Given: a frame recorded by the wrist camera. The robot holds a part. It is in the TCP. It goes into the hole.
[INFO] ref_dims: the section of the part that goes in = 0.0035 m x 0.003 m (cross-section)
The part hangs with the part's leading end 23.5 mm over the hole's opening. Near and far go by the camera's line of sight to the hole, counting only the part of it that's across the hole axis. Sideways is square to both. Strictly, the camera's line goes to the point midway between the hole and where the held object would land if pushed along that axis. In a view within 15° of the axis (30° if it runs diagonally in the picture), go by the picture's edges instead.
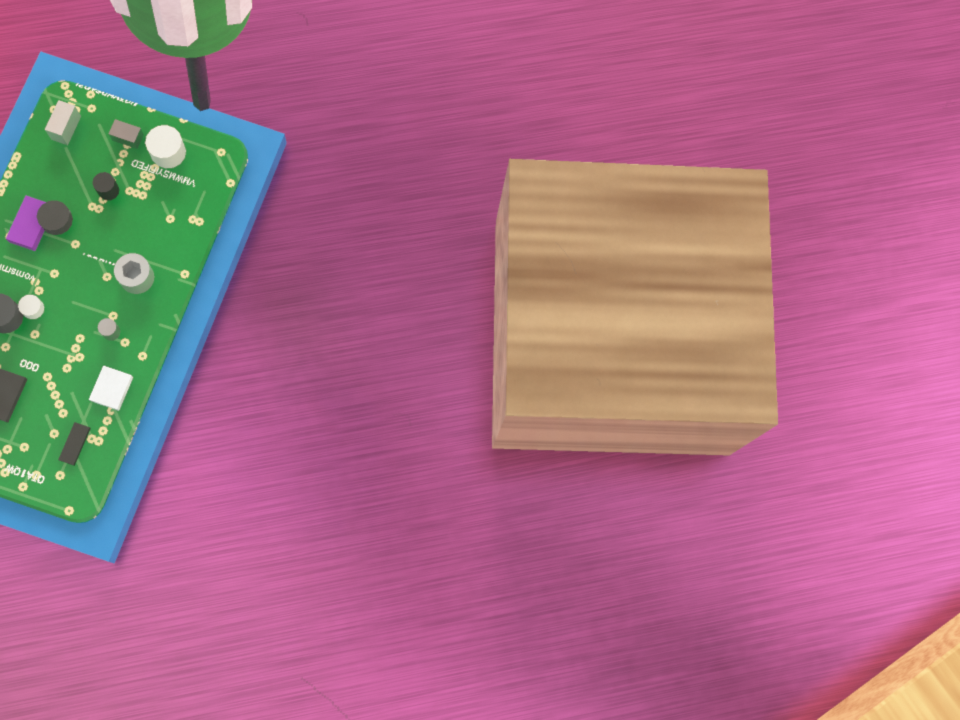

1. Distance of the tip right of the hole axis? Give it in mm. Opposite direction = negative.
26.9
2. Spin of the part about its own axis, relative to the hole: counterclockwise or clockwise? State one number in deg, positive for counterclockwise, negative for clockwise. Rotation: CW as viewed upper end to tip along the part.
-19
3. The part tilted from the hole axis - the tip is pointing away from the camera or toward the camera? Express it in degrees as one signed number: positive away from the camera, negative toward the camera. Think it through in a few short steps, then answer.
Tip at [202, 103]
30 mm back along its center line: [192, 38]
If it were straight, that would be at [173, 23]
The difference has a component of 19.9 px toward the camera
At about 5.41 px/mm, that's 19.9 / 5.41 = 3.7 mm
Its upper end leans asin(3.7 / 30) = 7° that way, so its tip points away from the camera
Final answer: 7
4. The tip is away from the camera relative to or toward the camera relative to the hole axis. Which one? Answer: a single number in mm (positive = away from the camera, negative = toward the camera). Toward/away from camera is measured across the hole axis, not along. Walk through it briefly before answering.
Tip at [202, 103], hole at [131, 269]
Gap along the axis ≈ 23.5 mm
Pushed straight in, it lands at [219, 153]
Its miss has a component of 70.2 px away from the camera
Scale that way ≈ 4.5 px/mm
Offset = 70.2 / 4.5 = 15.6 mm
Final answer: 15.6
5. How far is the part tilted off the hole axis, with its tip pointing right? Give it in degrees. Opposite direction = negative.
-3
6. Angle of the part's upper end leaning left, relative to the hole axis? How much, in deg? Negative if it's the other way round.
-3
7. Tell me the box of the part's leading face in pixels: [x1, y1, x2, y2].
[193, 95, 210, 111]
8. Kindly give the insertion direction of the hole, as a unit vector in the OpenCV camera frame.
[-0.06, 0.24, 0.97]
